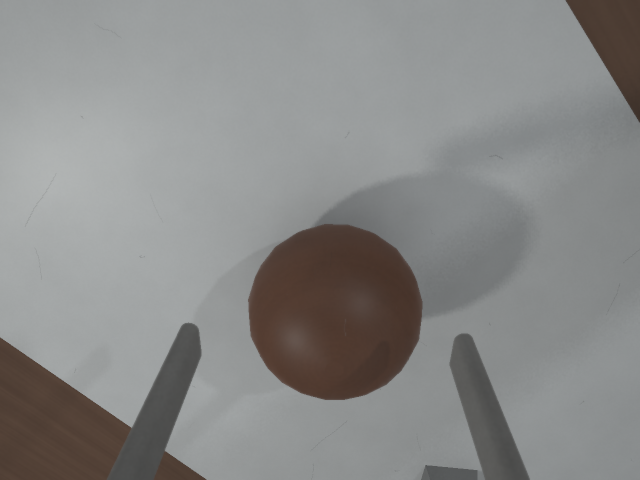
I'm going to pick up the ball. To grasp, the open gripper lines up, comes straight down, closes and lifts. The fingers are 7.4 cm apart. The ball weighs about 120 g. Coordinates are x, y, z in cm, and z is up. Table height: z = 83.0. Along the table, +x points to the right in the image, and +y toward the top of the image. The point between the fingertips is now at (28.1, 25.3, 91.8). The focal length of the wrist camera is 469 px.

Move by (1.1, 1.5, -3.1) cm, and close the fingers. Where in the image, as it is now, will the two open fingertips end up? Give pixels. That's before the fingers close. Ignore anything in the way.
(252, 247) and (469, 254)

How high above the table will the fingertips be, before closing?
5.8 cm

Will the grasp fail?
Yes.
